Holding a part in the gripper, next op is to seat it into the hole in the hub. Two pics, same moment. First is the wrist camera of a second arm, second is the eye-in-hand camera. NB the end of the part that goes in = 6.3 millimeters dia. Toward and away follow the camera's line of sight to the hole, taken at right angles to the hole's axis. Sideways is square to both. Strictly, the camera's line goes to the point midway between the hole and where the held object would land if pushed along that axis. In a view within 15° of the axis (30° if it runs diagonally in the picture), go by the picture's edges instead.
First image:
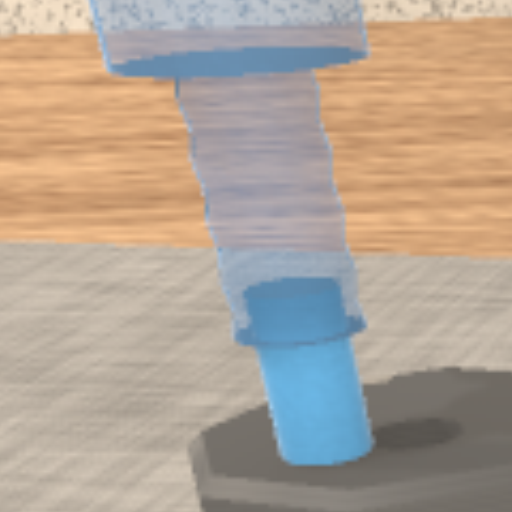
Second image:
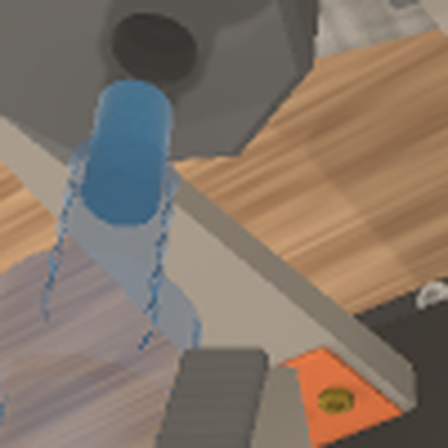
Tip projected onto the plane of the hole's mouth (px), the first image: (328, 454)
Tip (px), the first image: (328, 451)
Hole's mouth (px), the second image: (154, 48)
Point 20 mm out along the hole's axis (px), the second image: (124, 207)
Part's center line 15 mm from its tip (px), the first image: (281, 240)

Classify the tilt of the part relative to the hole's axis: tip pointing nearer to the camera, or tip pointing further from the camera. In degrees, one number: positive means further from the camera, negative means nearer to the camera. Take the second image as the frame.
-0.1
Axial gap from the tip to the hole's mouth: 0.2 mm
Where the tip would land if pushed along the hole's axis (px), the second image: (136, 106)
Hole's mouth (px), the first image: (415, 433)
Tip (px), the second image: (136, 107)

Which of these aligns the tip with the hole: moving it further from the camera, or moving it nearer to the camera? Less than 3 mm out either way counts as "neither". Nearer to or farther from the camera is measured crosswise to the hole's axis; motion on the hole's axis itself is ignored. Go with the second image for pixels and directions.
Nearer

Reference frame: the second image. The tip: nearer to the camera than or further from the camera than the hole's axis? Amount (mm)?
6.6 mm further
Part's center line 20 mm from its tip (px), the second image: (108, 266)
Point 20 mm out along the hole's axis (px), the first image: (360, 153)

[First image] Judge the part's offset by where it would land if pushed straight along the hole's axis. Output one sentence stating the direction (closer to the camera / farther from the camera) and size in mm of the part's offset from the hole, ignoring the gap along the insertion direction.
The part is 2.2 mm closer to the camera.

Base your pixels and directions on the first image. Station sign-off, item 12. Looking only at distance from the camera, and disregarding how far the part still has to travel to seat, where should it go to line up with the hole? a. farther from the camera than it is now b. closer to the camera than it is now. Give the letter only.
a
